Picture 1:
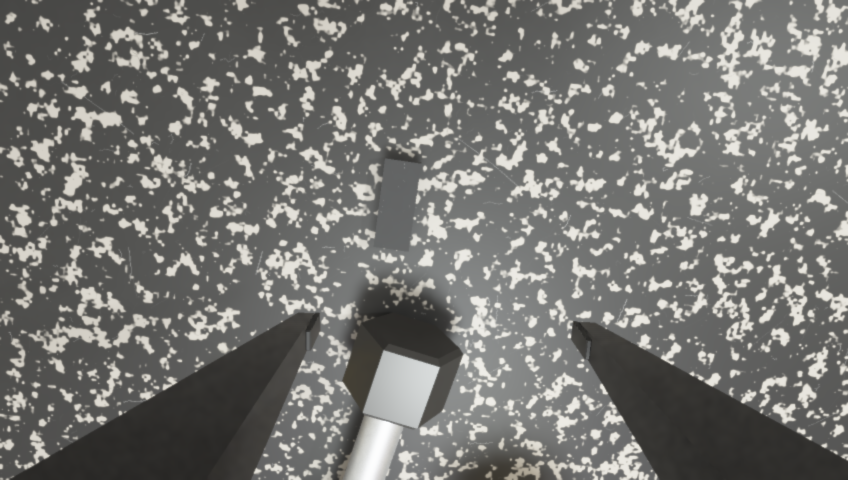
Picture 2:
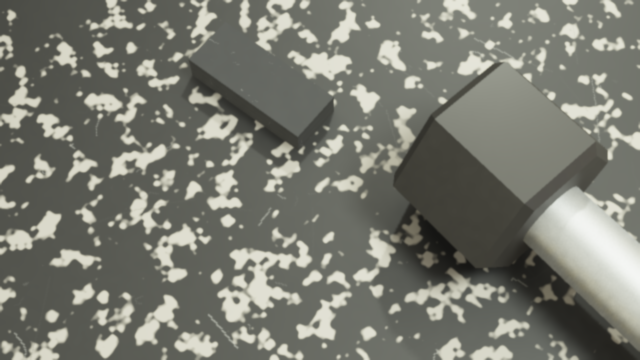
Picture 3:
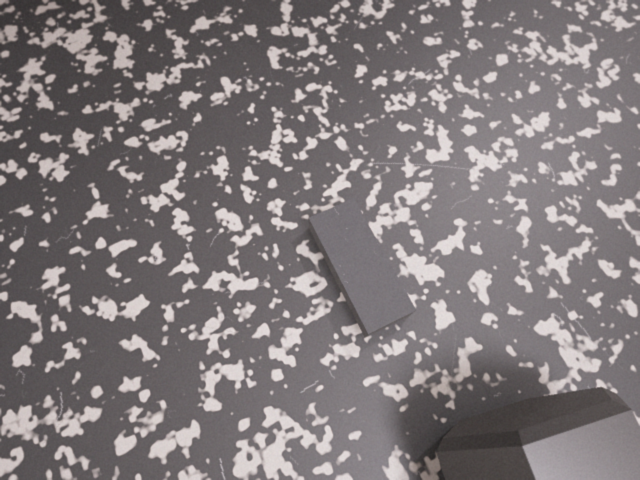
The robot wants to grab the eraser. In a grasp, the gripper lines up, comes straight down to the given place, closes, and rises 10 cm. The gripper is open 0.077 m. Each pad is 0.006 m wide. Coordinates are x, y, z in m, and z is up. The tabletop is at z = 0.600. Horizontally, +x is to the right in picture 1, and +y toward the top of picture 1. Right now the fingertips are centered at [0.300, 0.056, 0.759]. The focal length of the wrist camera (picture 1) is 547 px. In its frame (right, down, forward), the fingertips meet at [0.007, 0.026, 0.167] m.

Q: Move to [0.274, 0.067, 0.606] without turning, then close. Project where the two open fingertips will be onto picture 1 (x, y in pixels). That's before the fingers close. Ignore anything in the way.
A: [322, 206] and [456, 211]

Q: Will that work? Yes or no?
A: Yes
